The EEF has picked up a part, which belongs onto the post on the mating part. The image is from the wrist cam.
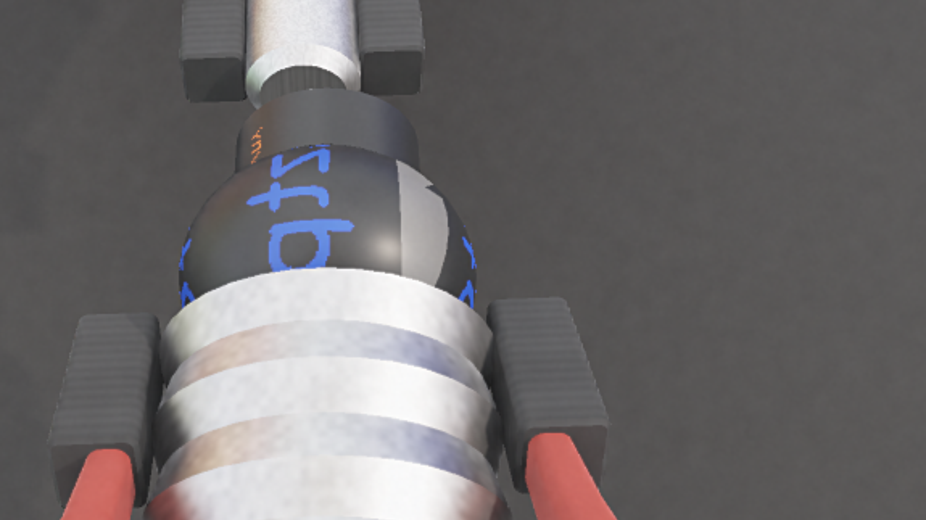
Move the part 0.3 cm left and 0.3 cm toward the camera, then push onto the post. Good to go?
Not yet. That move goes the wrong way. Shift the part 0.3 cm left and 0.3 cm away from the camera. Then guide it straight on.
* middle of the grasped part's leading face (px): [327, 149]
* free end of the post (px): [303, 96]
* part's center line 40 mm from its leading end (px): [327, 427]
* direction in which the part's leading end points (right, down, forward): [0.01, -0.81, 0.59]
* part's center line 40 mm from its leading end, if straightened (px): [337, 427]
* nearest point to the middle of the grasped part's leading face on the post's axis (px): [304, 166]
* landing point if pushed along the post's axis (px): [324, 78]
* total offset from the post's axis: 0.5 cm
